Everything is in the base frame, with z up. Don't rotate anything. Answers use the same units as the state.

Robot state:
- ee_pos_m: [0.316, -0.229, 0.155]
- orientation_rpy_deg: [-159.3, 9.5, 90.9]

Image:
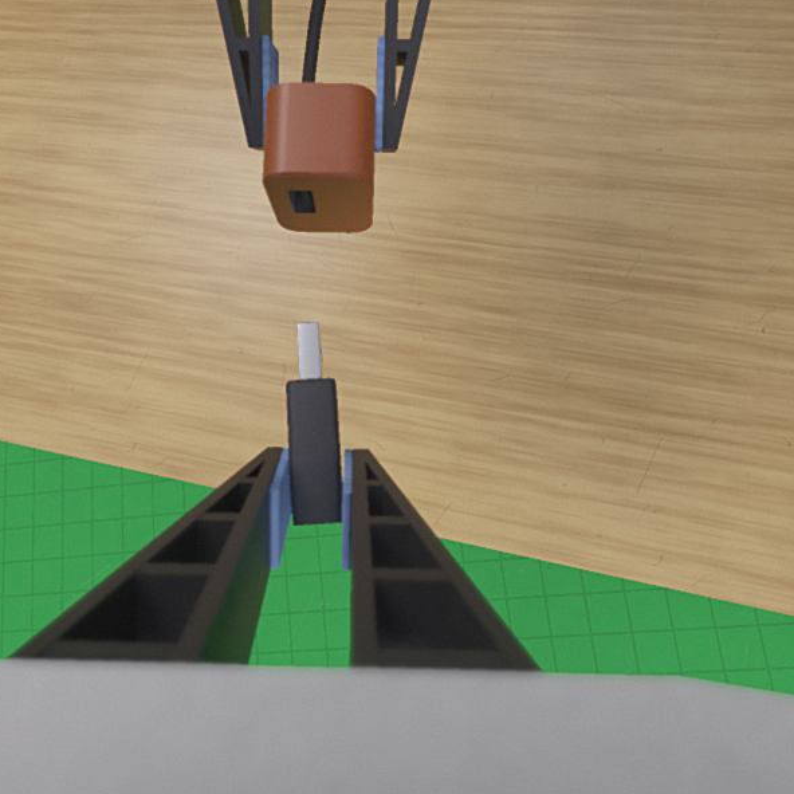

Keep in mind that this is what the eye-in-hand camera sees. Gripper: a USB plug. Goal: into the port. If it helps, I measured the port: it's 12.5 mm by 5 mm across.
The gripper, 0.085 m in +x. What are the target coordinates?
[0.401, -0.229, 0.155]
